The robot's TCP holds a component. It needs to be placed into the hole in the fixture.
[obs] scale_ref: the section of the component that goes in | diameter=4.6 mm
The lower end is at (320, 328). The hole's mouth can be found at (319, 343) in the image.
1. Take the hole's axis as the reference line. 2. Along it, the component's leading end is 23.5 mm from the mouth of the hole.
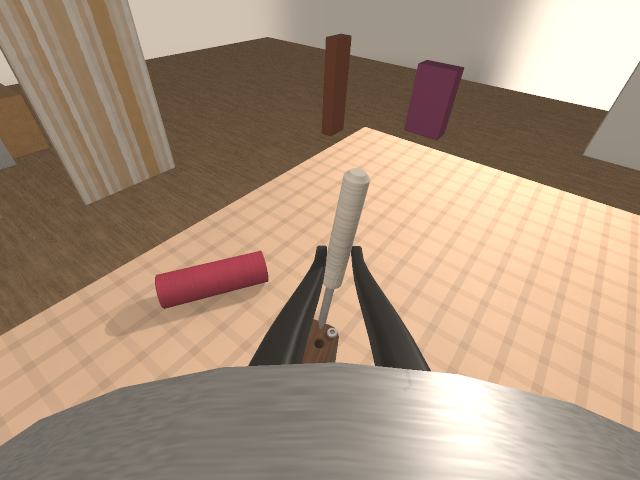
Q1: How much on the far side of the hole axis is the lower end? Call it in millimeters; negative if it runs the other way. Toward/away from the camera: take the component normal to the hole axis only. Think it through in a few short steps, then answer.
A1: Lower end at (320, 328), hole at (319, 343)
Gap along the axis ≈ 23.5 mm
Pushed straight in, it lands at (318, 349)
Its miss has a component of 6.4 px nearer to the camera
Scale that way ≈ 1.43 px/mm
Offset = 6.4 / 1.43 = 4.5 mm
So: -4.5

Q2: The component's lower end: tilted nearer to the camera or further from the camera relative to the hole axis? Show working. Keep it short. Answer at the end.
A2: If it were straight, the component would be seen about 33° from end-on
It's seen about 36° from end-on
Its top leans 36 - 33 = 3° further from the camera, so its lower end points nearer to the camera
So: nearer

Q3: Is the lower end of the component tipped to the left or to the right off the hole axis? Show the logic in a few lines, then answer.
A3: Lower end at (320, 328)
50 mm back along its center line: (335, 267)
If it were straight, that would be at (324, 269)
The difference has a component of 10.5 px to the right
At about 2.08 px/mm, that's 10.5 / 2.08 = 5.0 mm
Its top leans asin(5.0 / 50) = 6° that way, so its lower end points to the left
So: left
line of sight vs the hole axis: 31 deg
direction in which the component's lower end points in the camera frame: [-0.14, 0.76, 0.63]
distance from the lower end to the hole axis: 4.5 mm
